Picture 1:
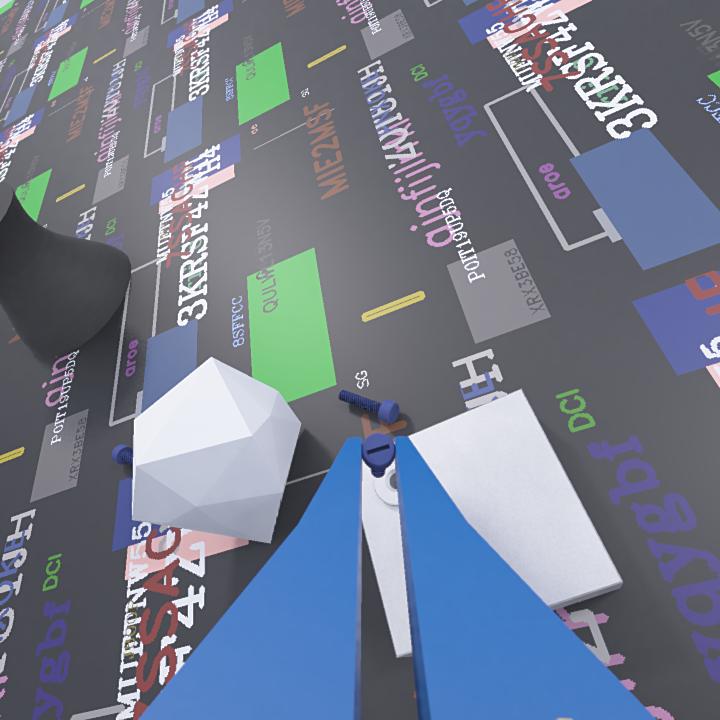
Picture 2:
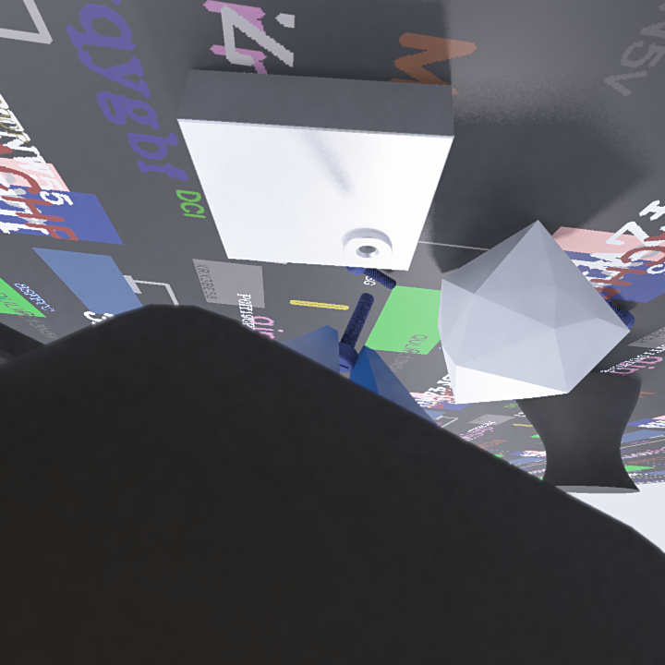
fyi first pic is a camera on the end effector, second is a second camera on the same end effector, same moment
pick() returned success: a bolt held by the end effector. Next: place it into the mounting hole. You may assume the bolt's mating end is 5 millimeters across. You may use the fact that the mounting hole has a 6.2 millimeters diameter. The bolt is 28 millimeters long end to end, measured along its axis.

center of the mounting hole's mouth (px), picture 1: [396, 479]
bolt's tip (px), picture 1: [378, 470]
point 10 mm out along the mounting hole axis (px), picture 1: [387, 472]
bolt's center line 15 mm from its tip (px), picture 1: [378, 460]
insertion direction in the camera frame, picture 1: [0.37, 0.47, 0.80]
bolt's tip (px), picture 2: [367, 297]
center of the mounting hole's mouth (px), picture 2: [367, 251]
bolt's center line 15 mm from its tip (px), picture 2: [352, 331]
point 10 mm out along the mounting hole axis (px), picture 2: [366, 276]
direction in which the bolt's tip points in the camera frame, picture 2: [0.36, -0.77, 0.52]
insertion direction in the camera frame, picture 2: [0.06, -0.92, 0.38]
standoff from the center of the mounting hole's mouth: 19 mm
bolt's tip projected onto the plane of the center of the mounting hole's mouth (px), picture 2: [369, 248]
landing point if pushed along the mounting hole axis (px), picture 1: [396, 486]
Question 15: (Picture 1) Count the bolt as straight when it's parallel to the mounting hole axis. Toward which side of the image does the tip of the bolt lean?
Left
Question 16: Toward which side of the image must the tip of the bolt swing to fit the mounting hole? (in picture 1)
Right
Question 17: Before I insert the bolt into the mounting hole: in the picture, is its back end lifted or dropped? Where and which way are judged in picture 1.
Dropped
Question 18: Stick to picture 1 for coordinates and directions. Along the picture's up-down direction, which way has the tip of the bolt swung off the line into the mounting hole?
Upward
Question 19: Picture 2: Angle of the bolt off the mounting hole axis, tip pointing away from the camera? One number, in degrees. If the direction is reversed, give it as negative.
12
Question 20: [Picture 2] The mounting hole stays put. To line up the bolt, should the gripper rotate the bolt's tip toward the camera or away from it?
Rotate the tip 12° toward the camera.
